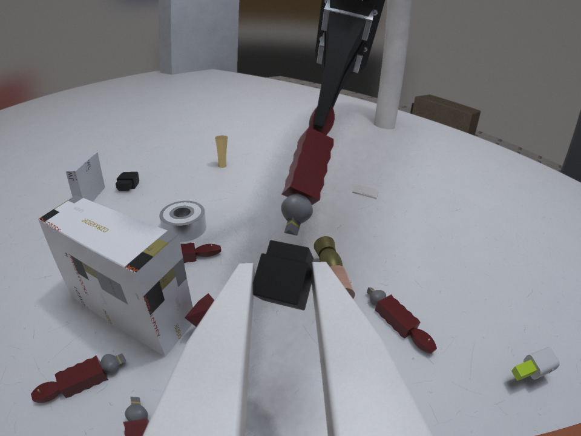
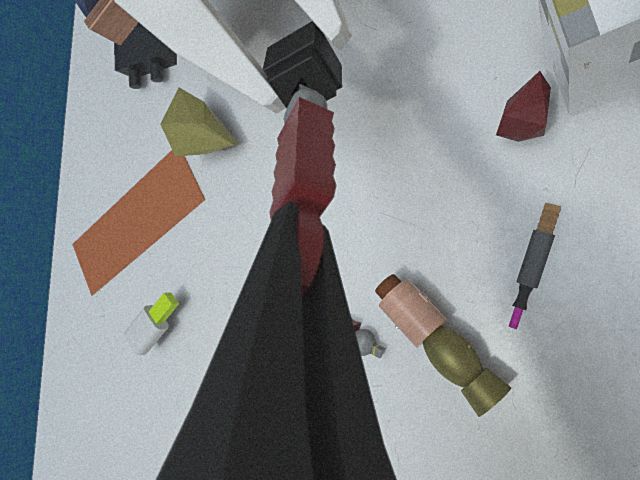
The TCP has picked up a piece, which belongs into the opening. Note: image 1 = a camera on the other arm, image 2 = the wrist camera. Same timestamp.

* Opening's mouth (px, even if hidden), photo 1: [292, 248]
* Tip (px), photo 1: [290, 232]
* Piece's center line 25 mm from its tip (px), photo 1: [304, 183]
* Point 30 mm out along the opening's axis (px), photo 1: [309, 187]
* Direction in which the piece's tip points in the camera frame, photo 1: [-0.26, 0.90, -0.36]
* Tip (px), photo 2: [306, 92]
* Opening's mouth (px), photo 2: [301, 89]
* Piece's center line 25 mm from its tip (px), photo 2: [304, 140]
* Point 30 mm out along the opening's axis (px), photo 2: [297, 142]
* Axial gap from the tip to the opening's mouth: 6.5 mm
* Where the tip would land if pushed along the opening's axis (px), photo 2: [307, 82]
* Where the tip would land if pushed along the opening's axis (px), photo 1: [286, 246]
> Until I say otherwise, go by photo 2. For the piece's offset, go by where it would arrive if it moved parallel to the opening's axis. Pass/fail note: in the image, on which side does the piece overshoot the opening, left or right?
Right
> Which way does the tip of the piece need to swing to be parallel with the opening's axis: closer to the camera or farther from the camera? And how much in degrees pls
2° farther
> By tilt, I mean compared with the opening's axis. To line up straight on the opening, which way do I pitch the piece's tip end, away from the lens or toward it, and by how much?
Away from the lens, 2°
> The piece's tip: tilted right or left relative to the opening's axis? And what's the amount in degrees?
1° left
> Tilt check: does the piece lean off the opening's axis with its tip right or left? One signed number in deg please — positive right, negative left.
-1
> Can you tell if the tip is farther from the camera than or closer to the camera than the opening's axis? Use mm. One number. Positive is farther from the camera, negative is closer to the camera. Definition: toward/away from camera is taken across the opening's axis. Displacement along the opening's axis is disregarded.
-2.7
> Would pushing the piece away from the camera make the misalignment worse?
No
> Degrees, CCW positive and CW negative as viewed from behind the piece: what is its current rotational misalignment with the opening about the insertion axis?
33°
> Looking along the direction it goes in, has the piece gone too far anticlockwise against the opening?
Yes
